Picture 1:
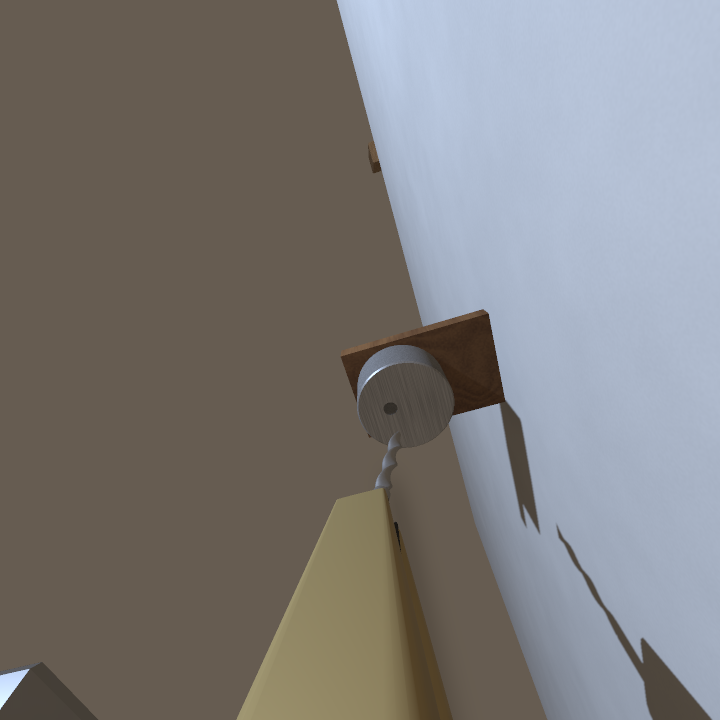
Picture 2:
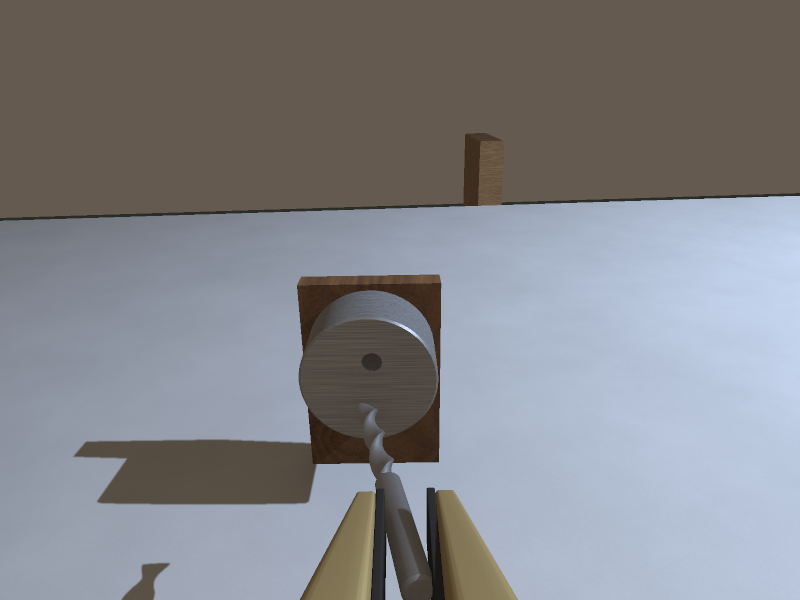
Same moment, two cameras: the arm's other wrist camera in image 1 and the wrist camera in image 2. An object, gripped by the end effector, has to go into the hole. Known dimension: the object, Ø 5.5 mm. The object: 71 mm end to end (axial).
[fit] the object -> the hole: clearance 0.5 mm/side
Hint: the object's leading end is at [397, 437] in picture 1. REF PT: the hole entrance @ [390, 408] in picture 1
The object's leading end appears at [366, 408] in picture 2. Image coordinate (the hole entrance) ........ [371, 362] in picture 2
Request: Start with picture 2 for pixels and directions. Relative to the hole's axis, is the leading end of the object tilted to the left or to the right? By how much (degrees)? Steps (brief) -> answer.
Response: Leading end at [366, 408]
50 mm back along its center line: [396, 513]
If it were straight, that would be at [353, 552]
The difference has a component of 38.9 px to the right
At about 5.23 px/mm, that's 38.9 / 5.23 = 7.4 mm
Its tail end leans asin(7.4 / 50) = 9° that way, so its leading end points to the left
So: Left, 9°

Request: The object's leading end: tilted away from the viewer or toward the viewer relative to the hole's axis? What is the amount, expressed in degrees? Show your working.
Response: Leading end at [366, 408]
50 mm back along its center line: [396, 513]
If it were straight, that would be at [353, 552]
The difference has a component of 36.9 px toward the viewer
At about 4.05 px/mm, that's 36.9 / 4.05 = 9.1 mm
Its tail end leans asin(9.1 / 50) = 10° that way, so its leading end points away from the viewer
So: Away, 10°

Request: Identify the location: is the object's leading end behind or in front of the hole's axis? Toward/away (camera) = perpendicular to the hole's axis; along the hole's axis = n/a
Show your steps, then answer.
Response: Picture 2: leading end at [366, 408], hole at [371, 362]
Picture 1: leading end at [397, 437], hole at [390, 408]
Let g be the gap along the axis, d the offset away from picture 2's camera, and s the offset to the right in picture 2
s ≈ -0.3 mm
In picture 2 it looks 12.7 mm out along the axis: 0.48 g + 0.88 d = 12.7
In picture 1 it looks 1.2 mm across the axis (right is positive): 1.0 d - 0.04 s = 1.2
Solving: g = 24.3 mm, d = 1.2 mm
So: Behind
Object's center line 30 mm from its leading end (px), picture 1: [386, 477]
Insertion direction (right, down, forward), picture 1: [0.00, -0.37, 0.93]
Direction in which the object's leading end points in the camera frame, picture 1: [0.20, -0.25, 0.95]
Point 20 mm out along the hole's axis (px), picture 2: [368, 396]
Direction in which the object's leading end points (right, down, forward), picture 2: [-0.17, -0.20, 0.96]
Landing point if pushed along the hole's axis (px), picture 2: [370, 365]
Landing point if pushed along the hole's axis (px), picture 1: [393, 408]

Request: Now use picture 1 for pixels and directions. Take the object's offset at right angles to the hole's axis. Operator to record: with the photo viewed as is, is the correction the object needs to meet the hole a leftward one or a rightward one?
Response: Leftward

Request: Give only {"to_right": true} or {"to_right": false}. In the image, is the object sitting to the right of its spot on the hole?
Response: {"to_right": true}
